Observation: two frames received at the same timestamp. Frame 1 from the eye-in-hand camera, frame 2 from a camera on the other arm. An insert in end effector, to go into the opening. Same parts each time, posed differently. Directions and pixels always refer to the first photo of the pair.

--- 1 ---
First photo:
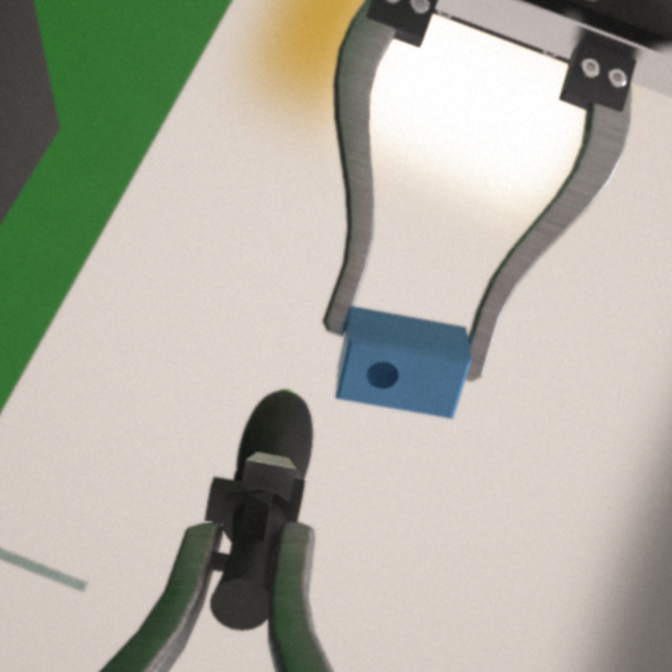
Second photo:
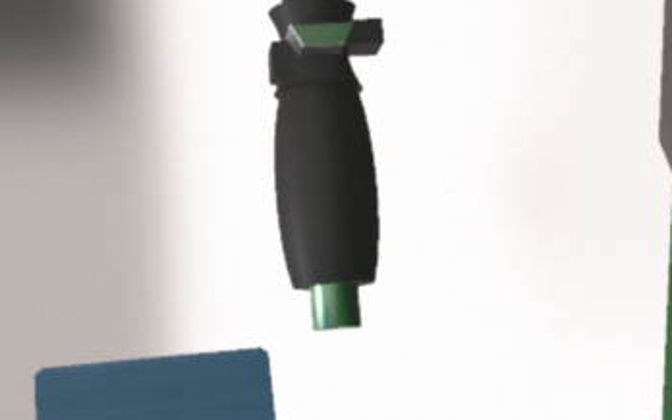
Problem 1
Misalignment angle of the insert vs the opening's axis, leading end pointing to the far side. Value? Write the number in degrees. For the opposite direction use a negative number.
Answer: 9

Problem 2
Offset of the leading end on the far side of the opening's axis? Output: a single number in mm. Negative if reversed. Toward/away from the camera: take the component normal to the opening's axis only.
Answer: 7

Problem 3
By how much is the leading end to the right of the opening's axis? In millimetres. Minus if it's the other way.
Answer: -22

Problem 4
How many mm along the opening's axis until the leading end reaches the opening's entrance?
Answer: 4 mm

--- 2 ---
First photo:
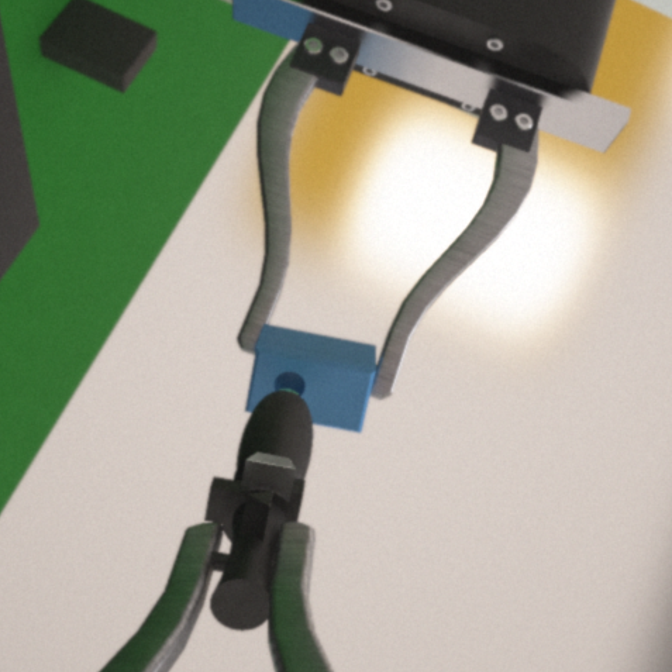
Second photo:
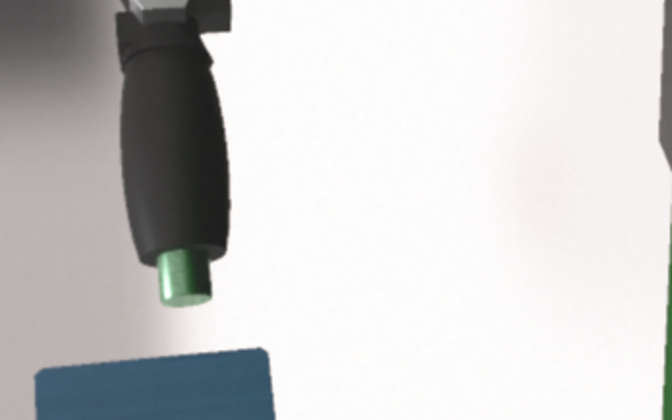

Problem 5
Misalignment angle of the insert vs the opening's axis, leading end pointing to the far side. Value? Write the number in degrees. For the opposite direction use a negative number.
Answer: 0

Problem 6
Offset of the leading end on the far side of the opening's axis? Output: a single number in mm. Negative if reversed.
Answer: 0

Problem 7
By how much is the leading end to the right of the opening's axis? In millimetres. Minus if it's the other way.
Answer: 0

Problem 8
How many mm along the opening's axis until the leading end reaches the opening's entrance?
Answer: 8 mm

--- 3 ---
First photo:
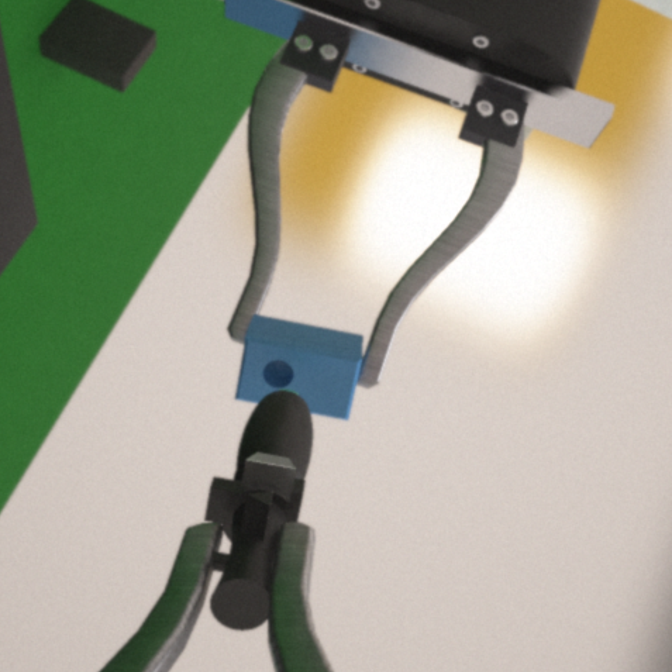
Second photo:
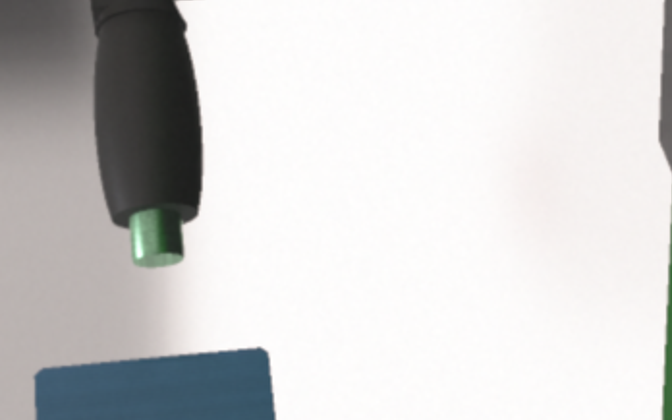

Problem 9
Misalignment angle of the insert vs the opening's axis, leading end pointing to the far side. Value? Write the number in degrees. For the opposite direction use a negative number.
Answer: 0

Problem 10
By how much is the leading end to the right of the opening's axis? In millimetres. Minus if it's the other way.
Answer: 3

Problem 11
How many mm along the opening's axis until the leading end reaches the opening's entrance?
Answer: 14 mm

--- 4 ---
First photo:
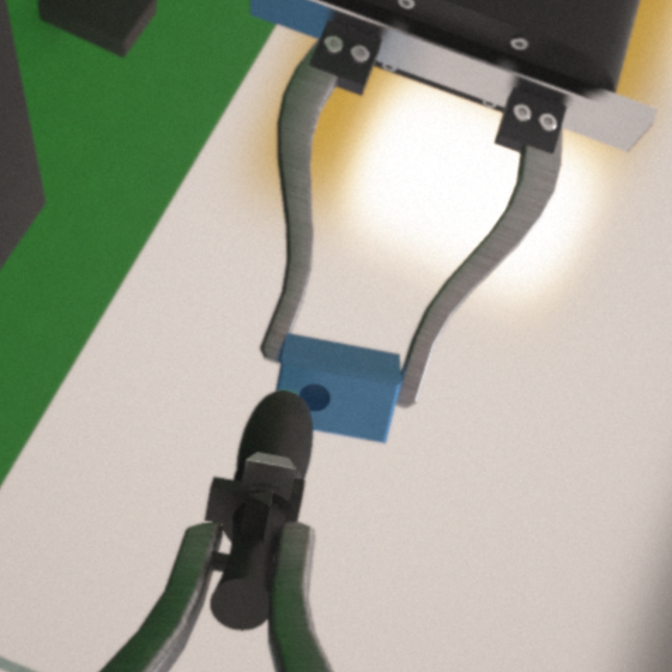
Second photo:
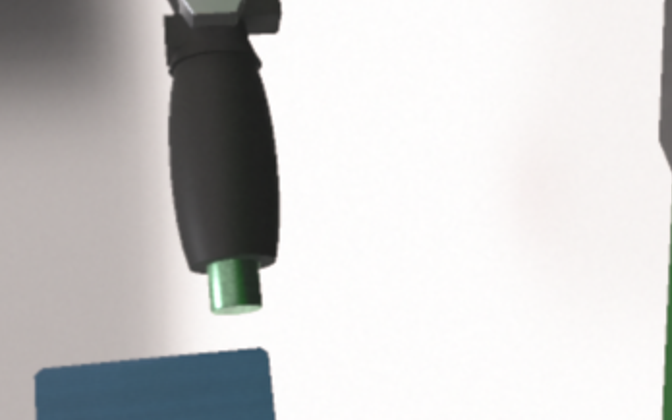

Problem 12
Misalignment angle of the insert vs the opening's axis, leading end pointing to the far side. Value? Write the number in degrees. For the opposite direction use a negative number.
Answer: 2

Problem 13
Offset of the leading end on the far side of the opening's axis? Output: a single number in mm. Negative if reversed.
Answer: -1

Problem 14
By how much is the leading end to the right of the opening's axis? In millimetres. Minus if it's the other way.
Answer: -7

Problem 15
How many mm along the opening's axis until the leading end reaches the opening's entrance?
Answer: 6 mm

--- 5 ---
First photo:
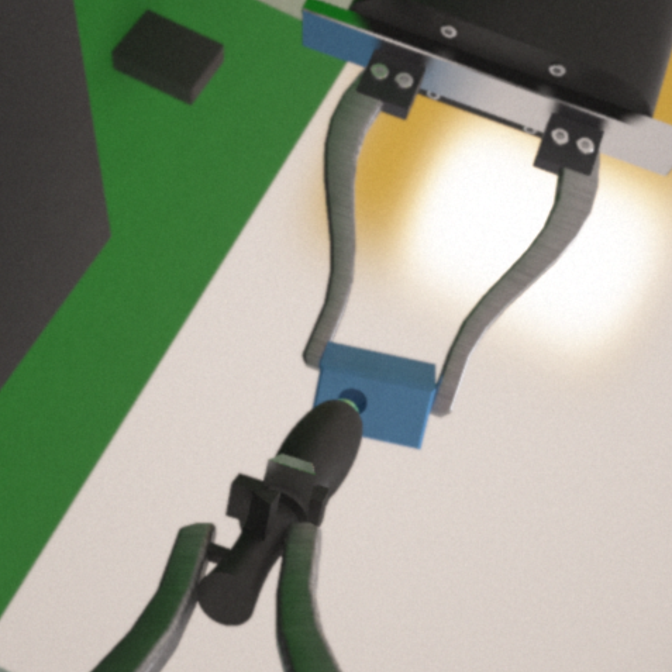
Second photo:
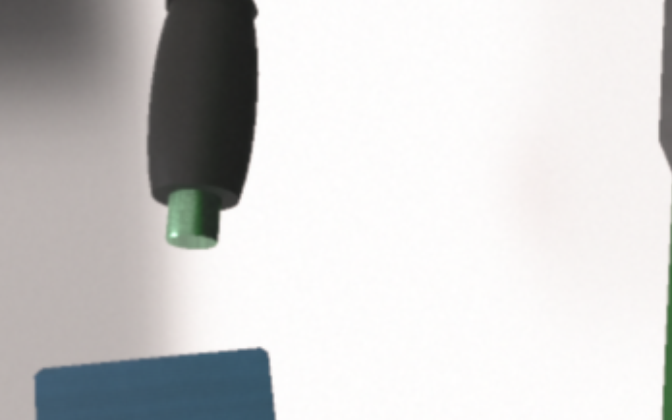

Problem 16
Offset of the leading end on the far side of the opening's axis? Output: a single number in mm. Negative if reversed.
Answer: -5

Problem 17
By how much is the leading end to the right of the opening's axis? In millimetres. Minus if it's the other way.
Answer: -1

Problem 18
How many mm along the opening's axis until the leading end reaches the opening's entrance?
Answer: 15 mm

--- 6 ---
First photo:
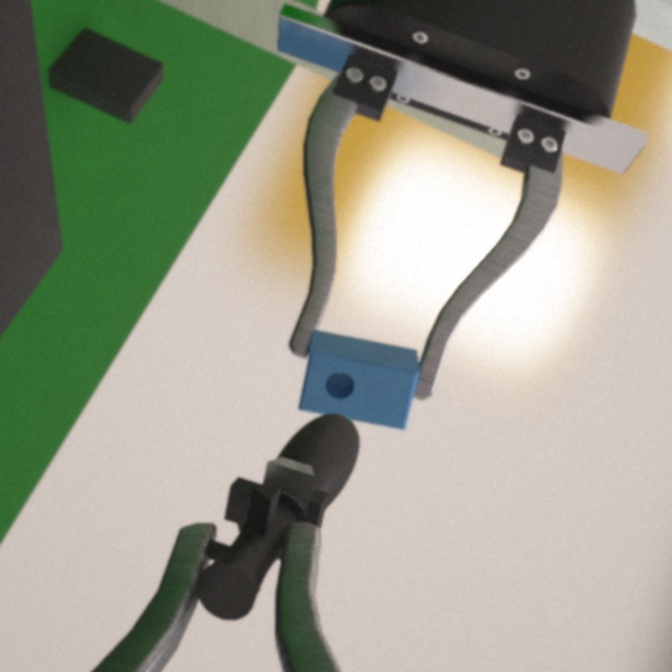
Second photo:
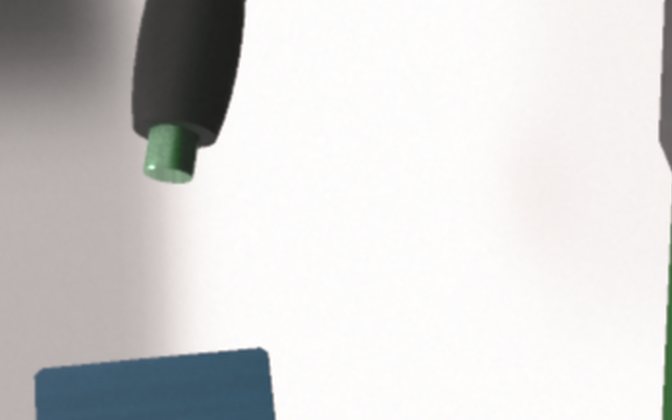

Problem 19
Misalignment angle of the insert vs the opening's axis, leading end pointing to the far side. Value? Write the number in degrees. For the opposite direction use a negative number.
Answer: 4

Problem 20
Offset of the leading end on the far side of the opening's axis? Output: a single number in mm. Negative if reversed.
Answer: -1

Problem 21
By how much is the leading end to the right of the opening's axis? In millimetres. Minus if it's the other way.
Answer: 1

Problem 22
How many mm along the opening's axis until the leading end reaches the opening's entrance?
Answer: 26 mm
